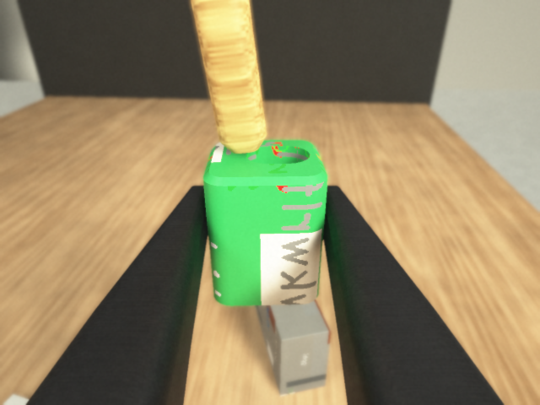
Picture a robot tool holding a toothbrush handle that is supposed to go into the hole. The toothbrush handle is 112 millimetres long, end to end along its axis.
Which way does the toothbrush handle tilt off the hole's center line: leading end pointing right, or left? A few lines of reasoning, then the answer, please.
Leading end at [245, 149]
30 mm back along its center line: [228, 48]
If it were straight, that would be at [241, 46]
The difference has a component of 13.4 px left
At about 3.63 px/mm, that's 13.4 / 3.63 = 3.7 mm
Its rear end leans asin(3.7 / 30) = 7° that way, so its leading end points right
Final answer: Right
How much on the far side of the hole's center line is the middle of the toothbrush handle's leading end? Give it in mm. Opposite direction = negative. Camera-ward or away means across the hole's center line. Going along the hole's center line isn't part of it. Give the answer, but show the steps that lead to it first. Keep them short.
Leading end at [245, 149], hole at [277, 154]
Gap along the axis ≈ 1.8 mm
Pushed straight in, it lands at [245, 154]
Its miss has a component of 0.4 px farther from the camera
Scale that way ≈ 1.14 px/mm
Offset = 0.4 / 1.14 = 0.4 mm
Final answer: 0.4
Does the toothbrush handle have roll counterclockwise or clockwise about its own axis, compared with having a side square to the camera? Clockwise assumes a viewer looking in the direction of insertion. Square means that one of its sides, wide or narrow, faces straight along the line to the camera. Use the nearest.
Clockwise
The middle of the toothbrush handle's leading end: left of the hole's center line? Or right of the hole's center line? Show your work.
Leading end at [245, 149], hole at [277, 154]
Gap along the axis ≈ 1.8 mm
Pushed straight in, it lands at [245, 154]
Its miss has a component of 32.7 px left
Scale that way ≈ 3.16 px/mm
Offset = 32.7 / 3.16 = 10.3 mm
Final answer: Left
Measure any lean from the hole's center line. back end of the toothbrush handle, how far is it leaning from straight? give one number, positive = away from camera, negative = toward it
-3°
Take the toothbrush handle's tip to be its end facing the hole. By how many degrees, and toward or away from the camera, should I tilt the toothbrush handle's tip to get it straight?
3 degrees, toward the camera.
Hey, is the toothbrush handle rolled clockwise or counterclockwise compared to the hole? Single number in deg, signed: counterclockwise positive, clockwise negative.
-4
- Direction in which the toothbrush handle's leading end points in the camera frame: [0.12, 0.85, 0.51]
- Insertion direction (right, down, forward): [0.00, 0.88, 0.47]
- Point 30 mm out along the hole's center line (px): [278, 53]
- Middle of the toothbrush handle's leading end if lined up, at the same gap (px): [277, 149]
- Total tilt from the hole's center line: 8°
